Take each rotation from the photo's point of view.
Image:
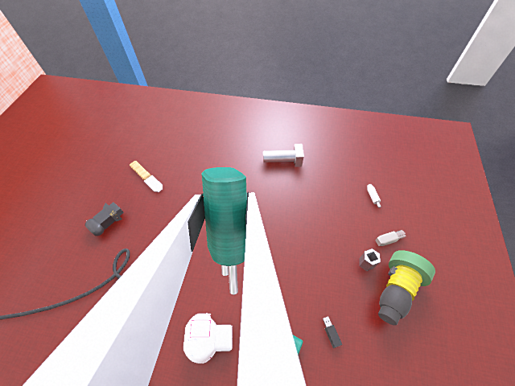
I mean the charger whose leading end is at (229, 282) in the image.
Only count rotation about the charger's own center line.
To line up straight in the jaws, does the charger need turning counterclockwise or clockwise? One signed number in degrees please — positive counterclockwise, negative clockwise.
-18
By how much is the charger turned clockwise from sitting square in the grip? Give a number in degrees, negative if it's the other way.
-18
